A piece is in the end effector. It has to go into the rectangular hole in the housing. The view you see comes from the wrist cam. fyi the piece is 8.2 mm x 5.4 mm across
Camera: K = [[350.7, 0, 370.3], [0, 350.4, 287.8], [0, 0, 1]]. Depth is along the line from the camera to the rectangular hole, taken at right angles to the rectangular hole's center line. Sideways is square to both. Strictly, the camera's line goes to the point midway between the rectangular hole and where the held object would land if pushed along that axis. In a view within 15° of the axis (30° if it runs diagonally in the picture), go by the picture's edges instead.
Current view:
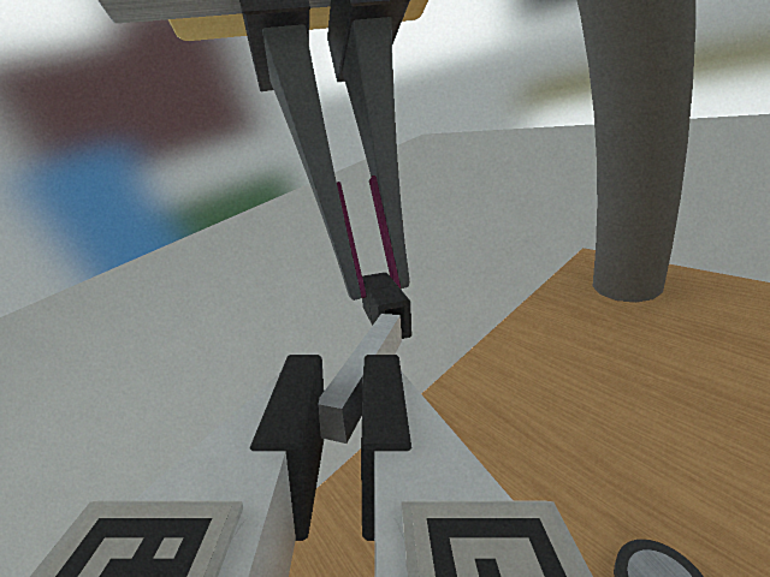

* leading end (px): (391, 327)
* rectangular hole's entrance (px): (395, 321)
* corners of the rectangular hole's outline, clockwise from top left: (385, 310), (404, 307), (405, 332), (386, 336)
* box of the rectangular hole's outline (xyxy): [385, 307, 405, 336]
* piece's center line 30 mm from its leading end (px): (348, 396)
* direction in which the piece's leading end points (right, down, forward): [0.34, -0.37, 0.86]
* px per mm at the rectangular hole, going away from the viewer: 2.9
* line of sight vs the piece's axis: 33.4 degrees
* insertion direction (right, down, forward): [-0.24, -0.38, 0.89]
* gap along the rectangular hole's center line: 3 mm
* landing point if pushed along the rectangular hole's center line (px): (388, 322)

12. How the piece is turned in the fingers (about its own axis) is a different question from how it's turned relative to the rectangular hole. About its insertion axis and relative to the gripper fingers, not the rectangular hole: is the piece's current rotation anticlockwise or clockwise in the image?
anticlockwise

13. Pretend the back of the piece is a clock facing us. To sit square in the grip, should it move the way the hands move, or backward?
It should move the way the hands move, 5.2°.

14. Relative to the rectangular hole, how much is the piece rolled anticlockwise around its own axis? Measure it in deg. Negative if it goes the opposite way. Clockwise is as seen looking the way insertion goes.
0.7

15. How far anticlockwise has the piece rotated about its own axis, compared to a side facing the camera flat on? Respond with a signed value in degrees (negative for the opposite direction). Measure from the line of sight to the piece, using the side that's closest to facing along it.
31.5
